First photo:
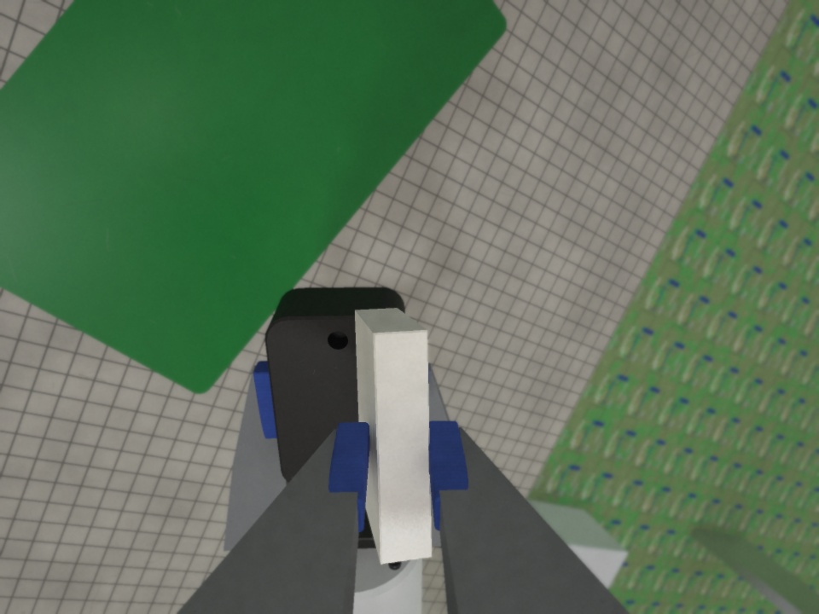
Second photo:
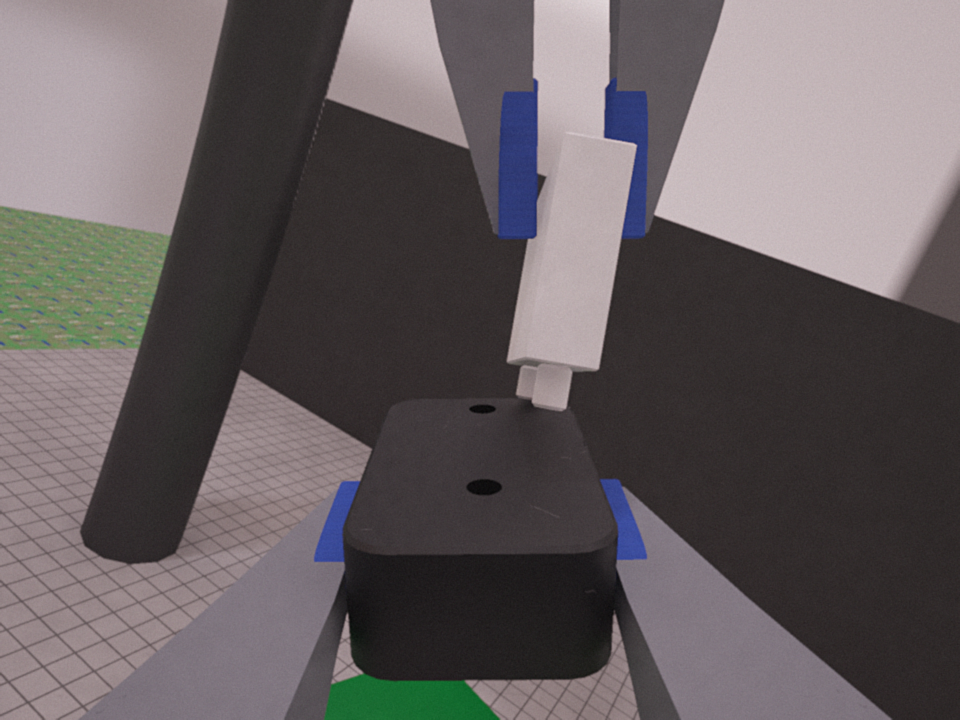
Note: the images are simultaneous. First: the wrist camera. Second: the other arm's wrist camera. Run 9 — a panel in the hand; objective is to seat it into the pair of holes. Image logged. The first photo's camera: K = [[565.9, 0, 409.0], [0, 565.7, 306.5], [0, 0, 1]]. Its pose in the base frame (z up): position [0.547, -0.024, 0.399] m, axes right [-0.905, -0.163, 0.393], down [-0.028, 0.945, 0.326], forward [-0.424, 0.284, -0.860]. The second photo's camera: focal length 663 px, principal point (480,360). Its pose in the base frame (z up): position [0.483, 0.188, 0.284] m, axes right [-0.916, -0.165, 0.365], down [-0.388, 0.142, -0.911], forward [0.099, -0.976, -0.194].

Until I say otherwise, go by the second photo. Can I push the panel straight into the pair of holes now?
No. Tilt the panel's back end 9.4° left and 17.6° to the near side, pivoting on its leading end. Shift the panel 11 mm left and 5 mm to the near side. Then slide it straight in.
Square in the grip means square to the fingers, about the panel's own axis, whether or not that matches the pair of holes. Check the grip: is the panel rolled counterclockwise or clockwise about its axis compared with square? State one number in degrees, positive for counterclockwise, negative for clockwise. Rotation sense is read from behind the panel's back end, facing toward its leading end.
0.8
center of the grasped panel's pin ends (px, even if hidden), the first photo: (375,393)
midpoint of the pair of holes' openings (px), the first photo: (341,394)
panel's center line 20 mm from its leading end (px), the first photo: (385,413)
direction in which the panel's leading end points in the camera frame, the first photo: [-0.20, -0.13, 0.97]
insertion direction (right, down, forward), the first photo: [-0.02, -0.42, 0.91]
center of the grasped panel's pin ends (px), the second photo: (537,403)
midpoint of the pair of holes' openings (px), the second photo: (483,442)
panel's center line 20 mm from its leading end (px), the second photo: (553,308)
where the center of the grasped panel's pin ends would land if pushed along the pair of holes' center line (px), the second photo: (536,433)
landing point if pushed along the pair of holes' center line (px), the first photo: (375,381)
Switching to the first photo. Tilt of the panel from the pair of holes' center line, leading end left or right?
left
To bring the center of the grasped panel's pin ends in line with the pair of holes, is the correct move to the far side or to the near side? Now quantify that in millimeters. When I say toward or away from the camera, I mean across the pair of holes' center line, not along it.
6 mm to the far side
